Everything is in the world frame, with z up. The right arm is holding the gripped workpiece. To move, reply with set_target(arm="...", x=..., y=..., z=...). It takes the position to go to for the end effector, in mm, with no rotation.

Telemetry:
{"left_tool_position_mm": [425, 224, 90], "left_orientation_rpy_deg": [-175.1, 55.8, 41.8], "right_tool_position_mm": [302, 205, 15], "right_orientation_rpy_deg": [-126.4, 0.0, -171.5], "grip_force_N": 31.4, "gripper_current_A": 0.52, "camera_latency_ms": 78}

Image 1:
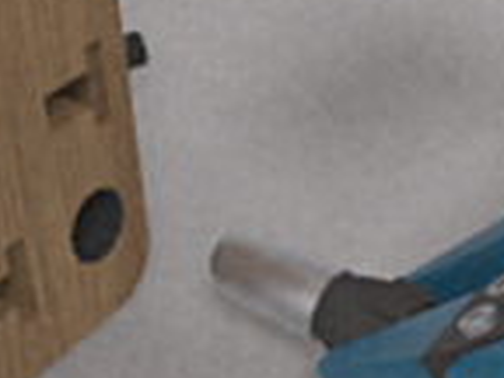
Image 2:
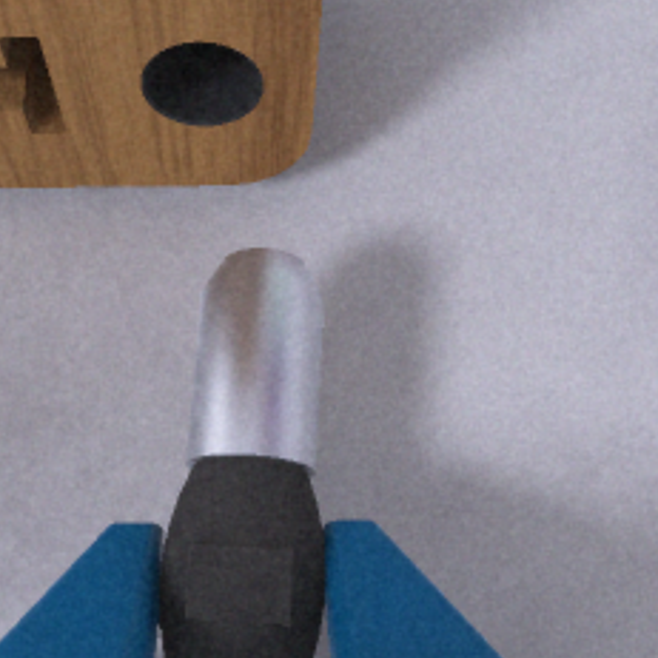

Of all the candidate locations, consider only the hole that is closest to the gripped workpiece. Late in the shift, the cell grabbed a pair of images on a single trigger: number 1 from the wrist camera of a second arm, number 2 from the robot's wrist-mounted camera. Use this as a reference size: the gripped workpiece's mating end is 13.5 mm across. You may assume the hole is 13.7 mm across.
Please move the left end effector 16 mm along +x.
set_target(arm="left", x=441, y=224, z=90)
